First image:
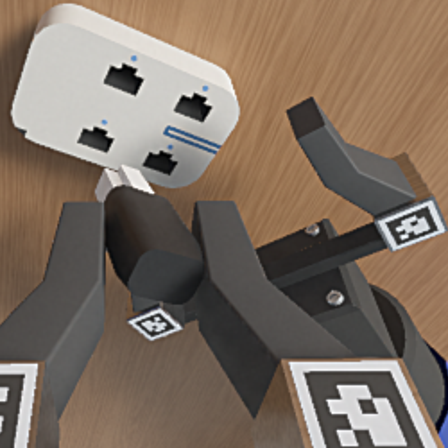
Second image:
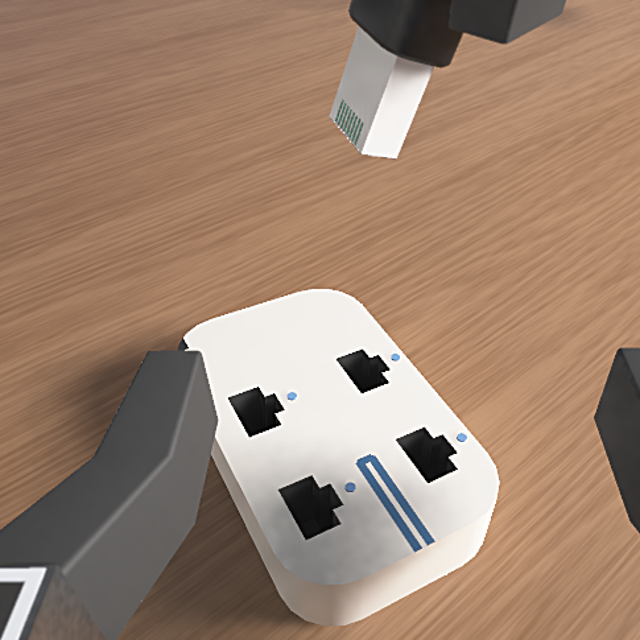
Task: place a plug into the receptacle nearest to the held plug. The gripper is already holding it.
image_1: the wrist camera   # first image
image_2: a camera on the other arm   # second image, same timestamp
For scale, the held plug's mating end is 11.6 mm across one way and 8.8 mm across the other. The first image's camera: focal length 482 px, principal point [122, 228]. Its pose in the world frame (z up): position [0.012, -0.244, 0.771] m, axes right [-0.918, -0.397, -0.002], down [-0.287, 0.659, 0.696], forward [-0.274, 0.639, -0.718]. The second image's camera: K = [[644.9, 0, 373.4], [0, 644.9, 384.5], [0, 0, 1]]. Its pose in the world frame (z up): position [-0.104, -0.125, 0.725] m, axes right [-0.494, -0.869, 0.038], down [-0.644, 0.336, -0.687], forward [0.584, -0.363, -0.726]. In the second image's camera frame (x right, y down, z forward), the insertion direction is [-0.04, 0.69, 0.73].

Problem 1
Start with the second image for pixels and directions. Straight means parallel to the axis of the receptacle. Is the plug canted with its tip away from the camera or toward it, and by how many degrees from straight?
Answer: Tip toward the camera, 5°
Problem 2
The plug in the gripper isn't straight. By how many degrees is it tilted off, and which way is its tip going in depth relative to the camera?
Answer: 5°, tip toward the camera
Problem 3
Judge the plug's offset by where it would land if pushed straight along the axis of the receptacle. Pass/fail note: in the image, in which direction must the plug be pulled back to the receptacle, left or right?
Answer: Right
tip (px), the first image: [120, 186]
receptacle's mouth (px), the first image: [123, 81]
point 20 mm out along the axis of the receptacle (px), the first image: [123, 113]
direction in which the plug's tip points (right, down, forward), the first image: [-0.21, -0.48, 0.85]
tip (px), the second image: [361, 138]
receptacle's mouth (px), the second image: [362, 370]
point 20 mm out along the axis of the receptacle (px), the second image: [364, 298]
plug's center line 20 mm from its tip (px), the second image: [411, 3]
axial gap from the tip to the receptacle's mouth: 52.8 mm
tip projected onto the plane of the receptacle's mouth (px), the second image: [356, 372]
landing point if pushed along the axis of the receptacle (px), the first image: [121, 84]
